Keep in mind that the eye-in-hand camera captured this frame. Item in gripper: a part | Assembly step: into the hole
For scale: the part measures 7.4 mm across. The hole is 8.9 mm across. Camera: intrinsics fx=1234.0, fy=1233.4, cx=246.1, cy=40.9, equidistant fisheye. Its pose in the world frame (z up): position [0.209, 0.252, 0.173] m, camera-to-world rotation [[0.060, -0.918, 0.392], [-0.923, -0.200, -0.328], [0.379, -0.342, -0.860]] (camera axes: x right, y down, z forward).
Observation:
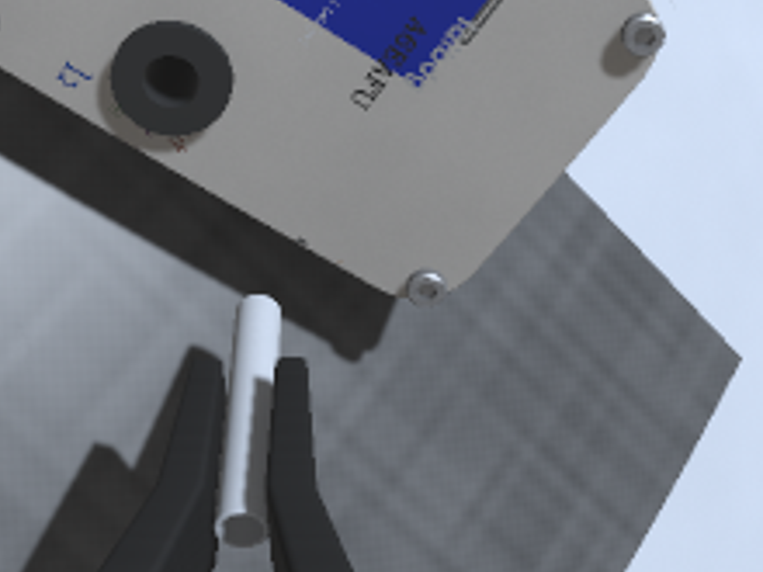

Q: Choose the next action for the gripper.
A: Move the part 20.0 mm to the left and 34.8 mm nearer to the camera. Then guide it straight in.

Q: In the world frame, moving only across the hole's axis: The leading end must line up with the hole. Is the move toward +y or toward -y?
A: +y

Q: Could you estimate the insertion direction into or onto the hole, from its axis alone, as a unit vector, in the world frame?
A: [0.73, -0.28, -0.62]

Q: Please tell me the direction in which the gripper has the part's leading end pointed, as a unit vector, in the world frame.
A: [0.73, -0.27, -0.63]

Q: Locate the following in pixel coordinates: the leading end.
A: (258, 312)

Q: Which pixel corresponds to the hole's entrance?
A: (170, 81)

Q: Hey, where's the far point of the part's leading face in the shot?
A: (254, 330)

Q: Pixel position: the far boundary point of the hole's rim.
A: (167, 107)

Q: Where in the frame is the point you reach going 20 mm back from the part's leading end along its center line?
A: (252, 391)

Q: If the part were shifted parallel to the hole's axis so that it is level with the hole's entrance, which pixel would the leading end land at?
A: (261, 285)

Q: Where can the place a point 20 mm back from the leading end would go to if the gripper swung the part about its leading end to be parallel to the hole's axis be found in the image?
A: (250, 391)

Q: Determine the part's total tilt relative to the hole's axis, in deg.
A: 1
